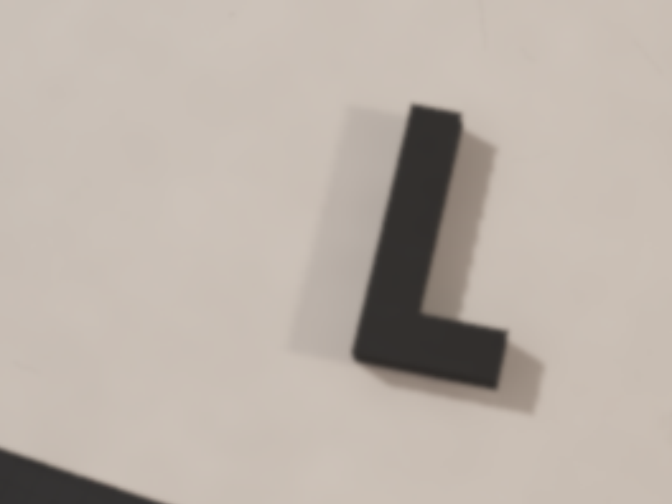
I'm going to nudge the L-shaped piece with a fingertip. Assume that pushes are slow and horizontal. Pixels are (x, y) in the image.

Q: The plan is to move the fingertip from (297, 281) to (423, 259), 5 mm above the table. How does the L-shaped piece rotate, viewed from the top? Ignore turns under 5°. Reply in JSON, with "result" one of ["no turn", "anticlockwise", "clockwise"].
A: {"result": "no turn"}
